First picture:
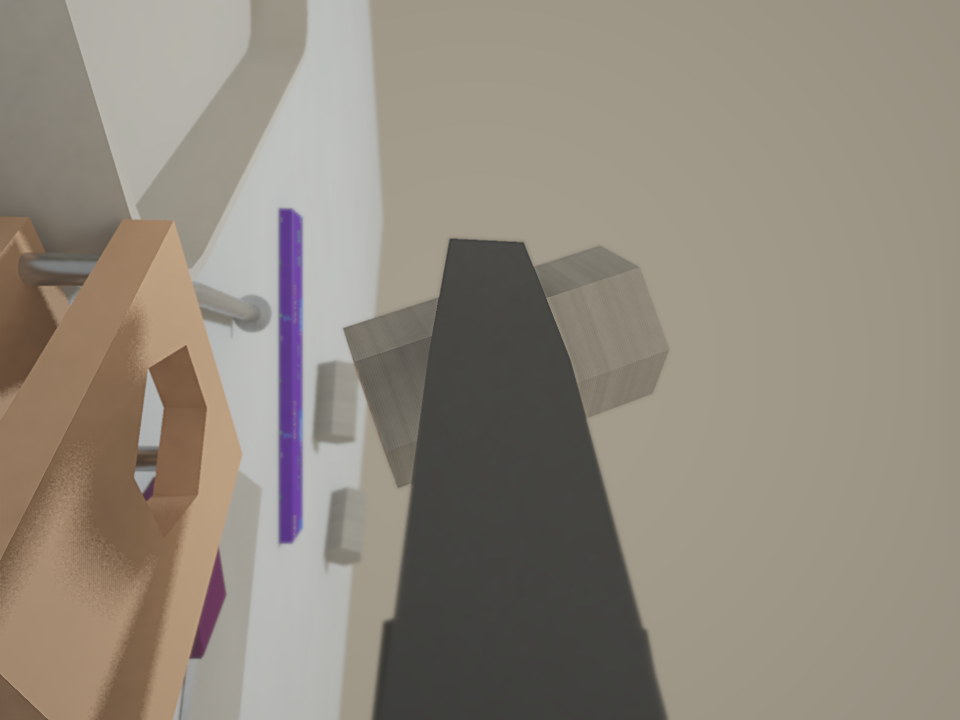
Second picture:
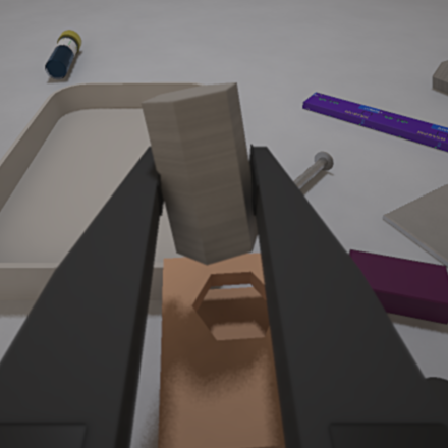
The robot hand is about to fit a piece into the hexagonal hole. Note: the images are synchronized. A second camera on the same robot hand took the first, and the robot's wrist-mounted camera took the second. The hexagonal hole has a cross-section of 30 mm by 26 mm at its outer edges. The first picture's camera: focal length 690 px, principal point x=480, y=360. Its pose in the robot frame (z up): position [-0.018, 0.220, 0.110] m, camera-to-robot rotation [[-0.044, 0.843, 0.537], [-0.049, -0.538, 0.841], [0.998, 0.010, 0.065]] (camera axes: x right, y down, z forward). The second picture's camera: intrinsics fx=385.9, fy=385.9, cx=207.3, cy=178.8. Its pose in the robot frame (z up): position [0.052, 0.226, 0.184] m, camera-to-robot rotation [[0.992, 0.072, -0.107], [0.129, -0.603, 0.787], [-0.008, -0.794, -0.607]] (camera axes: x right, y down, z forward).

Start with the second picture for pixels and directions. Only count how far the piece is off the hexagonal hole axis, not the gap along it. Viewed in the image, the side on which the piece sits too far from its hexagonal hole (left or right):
Left
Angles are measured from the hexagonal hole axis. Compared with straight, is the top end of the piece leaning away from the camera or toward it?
Away
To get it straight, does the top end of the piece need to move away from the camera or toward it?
Toward
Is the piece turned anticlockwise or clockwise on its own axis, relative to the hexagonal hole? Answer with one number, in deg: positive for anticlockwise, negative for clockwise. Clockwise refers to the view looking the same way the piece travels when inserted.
12
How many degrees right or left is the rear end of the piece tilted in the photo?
11° left.
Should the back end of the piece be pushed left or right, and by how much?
Right, 11°
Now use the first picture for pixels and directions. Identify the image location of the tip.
x=369, y=408
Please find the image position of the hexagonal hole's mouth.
x=175, y=437
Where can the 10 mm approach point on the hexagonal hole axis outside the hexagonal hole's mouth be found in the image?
x=242, y=438
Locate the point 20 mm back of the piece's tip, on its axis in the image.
x=492, y=365
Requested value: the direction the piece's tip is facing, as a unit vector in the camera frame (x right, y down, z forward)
[-0.93, 0.32, -0.19]
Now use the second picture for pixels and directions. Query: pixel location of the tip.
x=218, y=240
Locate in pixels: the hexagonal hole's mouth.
x=235, y=303
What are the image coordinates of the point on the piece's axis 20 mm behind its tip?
x=206, y=177
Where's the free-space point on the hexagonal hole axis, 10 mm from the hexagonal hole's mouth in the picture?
x=236, y=284
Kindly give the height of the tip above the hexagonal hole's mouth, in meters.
0.0299
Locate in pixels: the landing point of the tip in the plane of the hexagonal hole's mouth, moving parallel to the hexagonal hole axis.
x=217, y=301
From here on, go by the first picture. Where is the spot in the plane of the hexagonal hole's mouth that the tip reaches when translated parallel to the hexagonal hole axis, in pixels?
x=167, y=406
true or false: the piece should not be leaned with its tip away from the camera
false
